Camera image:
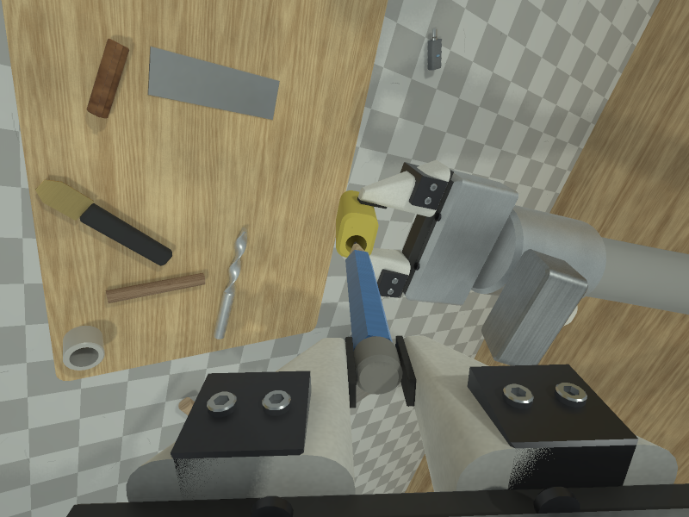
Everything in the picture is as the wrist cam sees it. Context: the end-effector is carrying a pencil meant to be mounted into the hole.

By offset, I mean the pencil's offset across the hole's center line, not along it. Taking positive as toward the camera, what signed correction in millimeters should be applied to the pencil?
-18.8 mm
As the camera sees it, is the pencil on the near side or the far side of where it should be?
the near side
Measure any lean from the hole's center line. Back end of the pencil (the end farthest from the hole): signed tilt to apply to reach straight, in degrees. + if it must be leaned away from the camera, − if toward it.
7°
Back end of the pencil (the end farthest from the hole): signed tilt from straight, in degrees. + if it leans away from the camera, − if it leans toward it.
-7°
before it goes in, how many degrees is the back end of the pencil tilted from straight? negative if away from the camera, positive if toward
+7°
